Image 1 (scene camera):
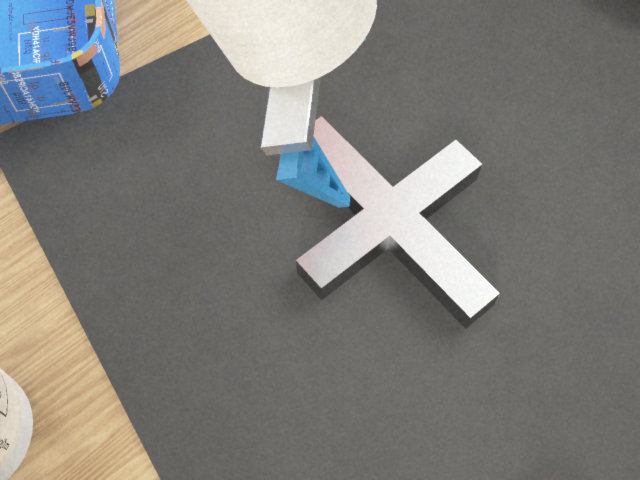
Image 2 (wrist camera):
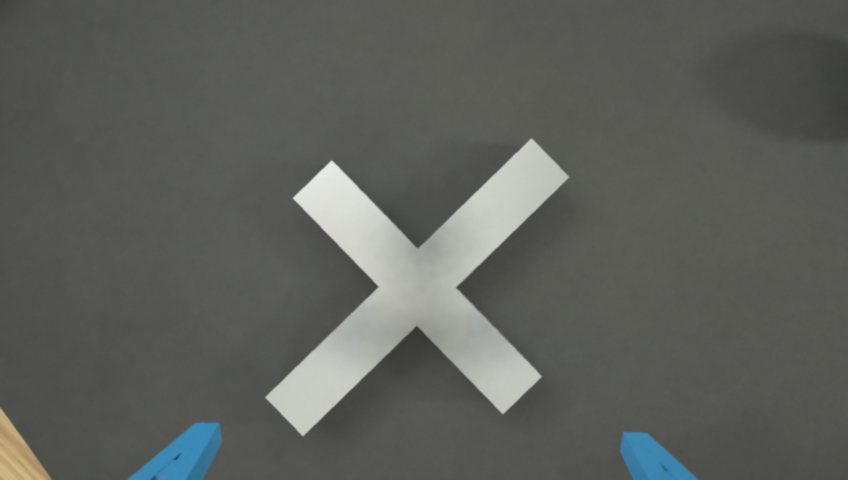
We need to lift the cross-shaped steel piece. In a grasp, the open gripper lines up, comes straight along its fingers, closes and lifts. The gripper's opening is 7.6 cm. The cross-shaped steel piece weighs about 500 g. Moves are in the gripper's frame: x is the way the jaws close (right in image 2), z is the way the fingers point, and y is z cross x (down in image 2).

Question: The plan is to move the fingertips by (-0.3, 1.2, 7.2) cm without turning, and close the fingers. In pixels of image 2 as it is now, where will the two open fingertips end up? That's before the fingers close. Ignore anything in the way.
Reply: (299, 310) and (529, 315)

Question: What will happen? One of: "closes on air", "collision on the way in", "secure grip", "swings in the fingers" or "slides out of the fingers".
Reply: closes on air
